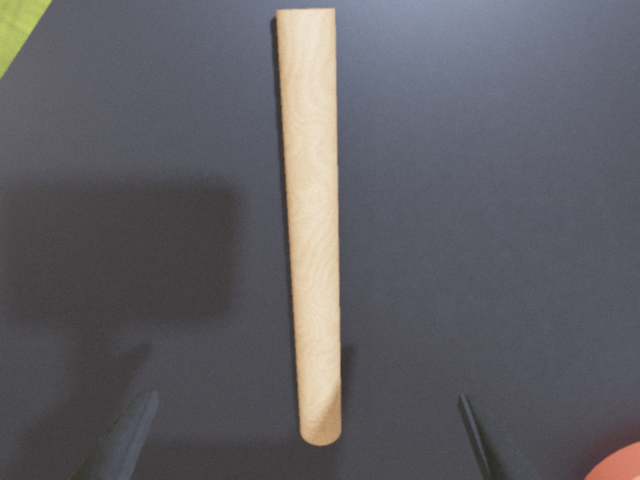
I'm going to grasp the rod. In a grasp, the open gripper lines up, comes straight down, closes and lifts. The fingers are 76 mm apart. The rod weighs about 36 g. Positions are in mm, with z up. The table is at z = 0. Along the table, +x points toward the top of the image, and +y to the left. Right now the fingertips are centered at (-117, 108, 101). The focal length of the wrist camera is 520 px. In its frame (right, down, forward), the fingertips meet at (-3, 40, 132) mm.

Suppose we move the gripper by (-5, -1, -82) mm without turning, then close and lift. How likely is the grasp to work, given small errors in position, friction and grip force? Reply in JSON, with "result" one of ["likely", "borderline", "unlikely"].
{"result": "unlikely"}

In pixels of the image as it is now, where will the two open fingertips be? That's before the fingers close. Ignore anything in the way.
(218, 262) and (408, 265)
